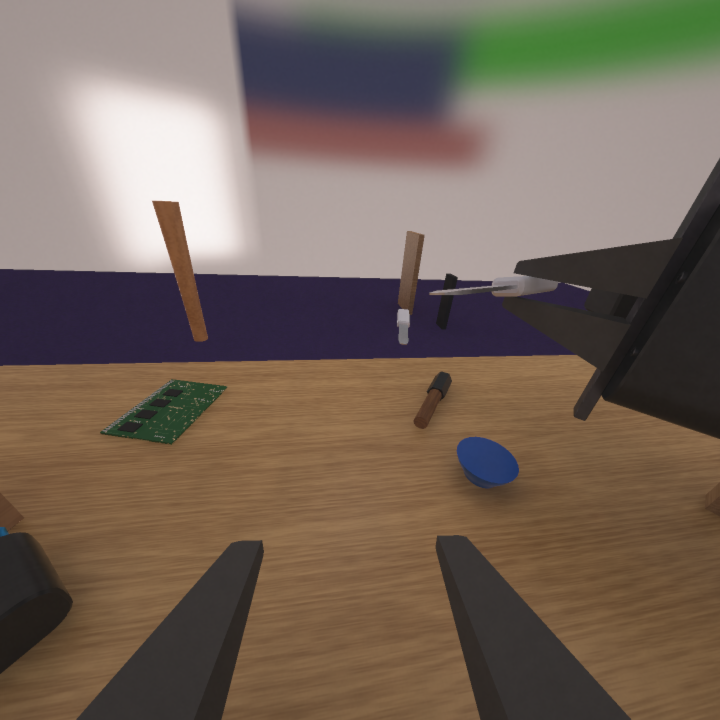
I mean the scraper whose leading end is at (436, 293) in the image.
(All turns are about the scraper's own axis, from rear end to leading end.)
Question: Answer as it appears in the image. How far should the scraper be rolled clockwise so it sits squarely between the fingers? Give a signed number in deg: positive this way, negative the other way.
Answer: +14

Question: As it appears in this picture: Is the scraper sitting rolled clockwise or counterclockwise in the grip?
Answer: Counterclockwise

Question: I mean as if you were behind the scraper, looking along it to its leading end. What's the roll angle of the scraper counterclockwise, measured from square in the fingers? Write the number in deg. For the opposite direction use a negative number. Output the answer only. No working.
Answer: -14
